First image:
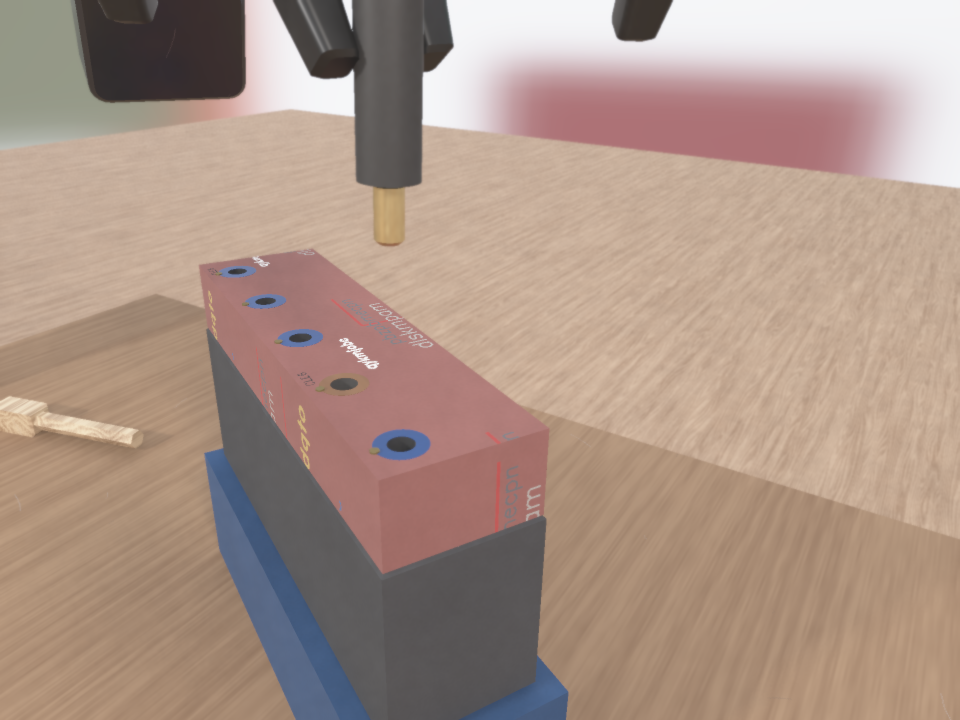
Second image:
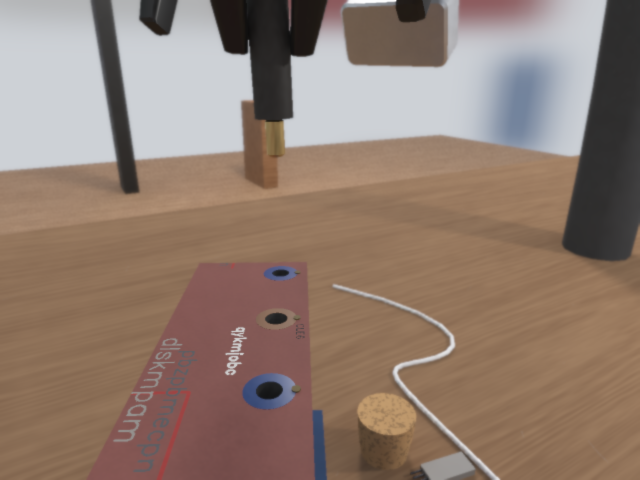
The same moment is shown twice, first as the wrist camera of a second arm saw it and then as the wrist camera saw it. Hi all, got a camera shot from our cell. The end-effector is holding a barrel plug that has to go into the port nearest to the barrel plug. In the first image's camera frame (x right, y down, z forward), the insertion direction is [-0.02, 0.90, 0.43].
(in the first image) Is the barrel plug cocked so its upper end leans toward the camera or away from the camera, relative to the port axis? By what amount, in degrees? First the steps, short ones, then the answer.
Leading end at [389, 243]
30 mm back along its center line: [388, 61]
If it were straight, that would be at [383, 61]
The difference has a component of 0.2 px away from the camera
At about 0.49 px/mm, that's 0.2 / 0.49 = 0.4 mm
Its upper end leans asin(0.4 / 30) = 1° that way, so its leading end points toward the camera
=> away, 1°
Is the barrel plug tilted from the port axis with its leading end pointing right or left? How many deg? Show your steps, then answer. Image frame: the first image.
Leading end at [389, 243]
30 mm back along its center line: [388, 61]
If it were straight, that would be at [383, 61]
The difference has a component of 4.8 px right
At about 6.3 px/mm, that's 4.8 / 6.3 = 0.8 mm
Its upper end leans asin(0.8 / 30) = 2° that way, so its leading end points left
=> left, 2°
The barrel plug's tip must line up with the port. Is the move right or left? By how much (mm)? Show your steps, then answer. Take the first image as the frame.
Leading end at [389, 243], port at [401, 444]
Gap along the axis ≈ 39.8 mm
Pushed straight in, it lands at [395, 437]
Its miss has a component of 5.5 px left
Scale that way ≈ 5.1 px/mm
Offset = 5.5 / 5.1 = 1.1 mm
=> right, 1.1 mm
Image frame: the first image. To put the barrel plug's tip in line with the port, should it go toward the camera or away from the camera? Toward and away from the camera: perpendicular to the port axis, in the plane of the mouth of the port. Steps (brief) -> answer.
The first image: leading end at [389, 243], port at [401, 444]
The second image: leading end at [276, 156], port at [280, 273]
Let g be the gap along the axis, d the offset away from the first image's camera, and s the offset to the right in the first image
s ≈ -1.1 mm
In the first image it looks 35.3 mm out along the axis: 0.85 g + 0.52 d = 35.3
In the second image it looks 34.9 mm out along the axis: 0.91 g - 0.37 d + 0.2 s = 34.9
Solving: g = 39.8 mm, d = 2.9 mm
=> toward
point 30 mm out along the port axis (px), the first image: [397, 300]
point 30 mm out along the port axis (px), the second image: [278, 186]
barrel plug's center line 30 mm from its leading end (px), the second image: [269, 46]
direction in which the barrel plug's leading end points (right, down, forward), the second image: [0.02, 0.93, 0.37]
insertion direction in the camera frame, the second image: [-0.01, 0.93, 0.37]
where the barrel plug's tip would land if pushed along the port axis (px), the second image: [280, 276]
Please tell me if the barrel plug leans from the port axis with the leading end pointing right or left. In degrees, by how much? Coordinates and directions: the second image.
right, 2°
